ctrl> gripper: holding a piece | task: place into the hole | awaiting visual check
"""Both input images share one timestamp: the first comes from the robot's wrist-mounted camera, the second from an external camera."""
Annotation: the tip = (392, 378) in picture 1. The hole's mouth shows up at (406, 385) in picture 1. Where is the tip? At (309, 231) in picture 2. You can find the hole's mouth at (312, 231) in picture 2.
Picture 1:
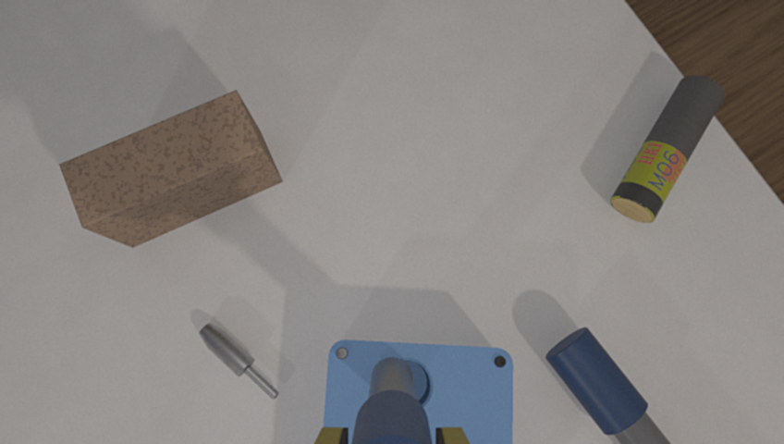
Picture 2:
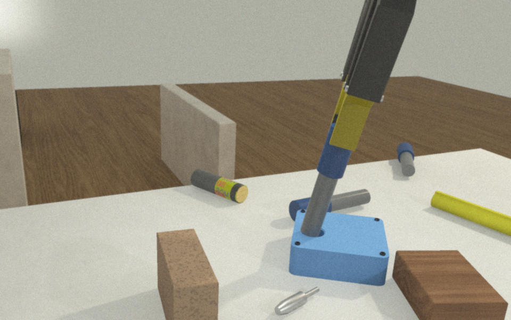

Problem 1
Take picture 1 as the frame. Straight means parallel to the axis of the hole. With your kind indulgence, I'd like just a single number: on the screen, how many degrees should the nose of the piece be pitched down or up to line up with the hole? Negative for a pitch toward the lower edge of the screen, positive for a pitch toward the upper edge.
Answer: -12°

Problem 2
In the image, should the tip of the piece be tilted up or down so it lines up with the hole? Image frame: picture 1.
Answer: down

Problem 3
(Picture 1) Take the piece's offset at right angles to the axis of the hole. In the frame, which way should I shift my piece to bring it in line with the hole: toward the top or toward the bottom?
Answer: bottom
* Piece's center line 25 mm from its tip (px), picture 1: (392, 396)
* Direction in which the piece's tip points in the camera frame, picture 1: [0.00, 0.00, 1.00]
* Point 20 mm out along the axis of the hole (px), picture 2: (314, 210)
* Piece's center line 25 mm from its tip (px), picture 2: (318, 206)
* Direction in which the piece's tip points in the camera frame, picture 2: [-0.25, 0.90, 0.34]
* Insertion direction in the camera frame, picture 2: [-0.05, 0.94, 0.32]
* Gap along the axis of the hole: 1.9 mm
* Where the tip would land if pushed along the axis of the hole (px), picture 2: (309, 233)
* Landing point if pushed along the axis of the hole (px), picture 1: (391, 377)

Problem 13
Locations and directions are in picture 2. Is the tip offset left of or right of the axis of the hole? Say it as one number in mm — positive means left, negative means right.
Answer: 2.7

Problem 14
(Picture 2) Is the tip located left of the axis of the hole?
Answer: Yes
